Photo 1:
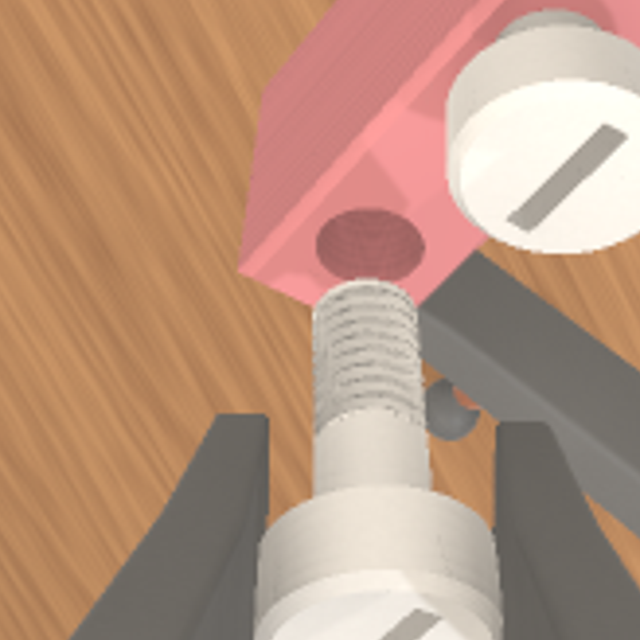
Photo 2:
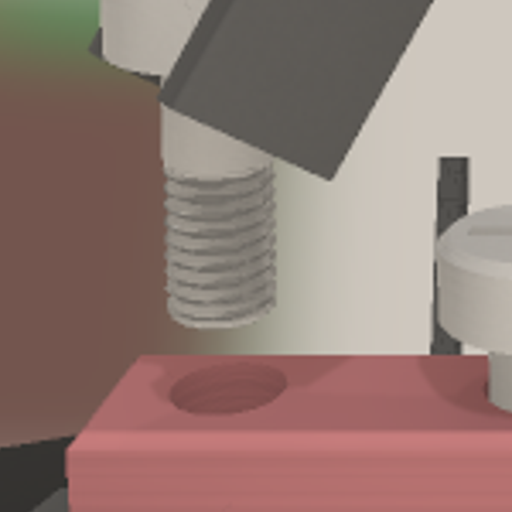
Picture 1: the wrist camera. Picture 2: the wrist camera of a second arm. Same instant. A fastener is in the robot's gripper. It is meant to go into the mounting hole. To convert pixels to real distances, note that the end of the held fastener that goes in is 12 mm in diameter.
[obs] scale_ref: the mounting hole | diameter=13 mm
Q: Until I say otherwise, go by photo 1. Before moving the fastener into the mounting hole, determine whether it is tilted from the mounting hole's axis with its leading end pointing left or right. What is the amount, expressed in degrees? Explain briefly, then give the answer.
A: Leading end at (365, 312)
30 mm back along its center line: (376, 560)
If it were straight, that would be at (354, 560)
The difference has a component of 21.5 px right
At about 10.52 px/mm, that's 21.5 / 10.52 = 2.0 mm
Its tail end leans asin(2.0 / 30) = 4° that way, so its leading end points left
So: Left, 4°
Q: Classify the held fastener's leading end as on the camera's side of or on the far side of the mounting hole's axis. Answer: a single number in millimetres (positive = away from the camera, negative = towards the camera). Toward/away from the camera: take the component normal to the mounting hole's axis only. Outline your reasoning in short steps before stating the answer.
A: Photo 1: leading end at (365, 312), mounting hole at (369, 247)
Photo 2: leading end at (222, 306), mounting hole at (228, 387)
Let g be the gap along the axis, d the offset away from photo 1's camera, and s the offset to the right in photo 1
s ≈ -0.3 mm
In photo 1 it looks 7.1 mm out along the axis: 0.73 g + 0.69 d = 7.1
In photo 2 it looks 8.7 mm out along the axis: 0.9 g - 0.12 d - 0.41 s = 8.7
Solving: g = 9.6 mm, d = 0.2 mm
So: 0.2
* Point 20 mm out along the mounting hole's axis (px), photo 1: (364, 388)
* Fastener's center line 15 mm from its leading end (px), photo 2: (219, 179)
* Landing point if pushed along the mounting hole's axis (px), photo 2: (226, 387)
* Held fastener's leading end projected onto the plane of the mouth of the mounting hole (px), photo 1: (367, 248)
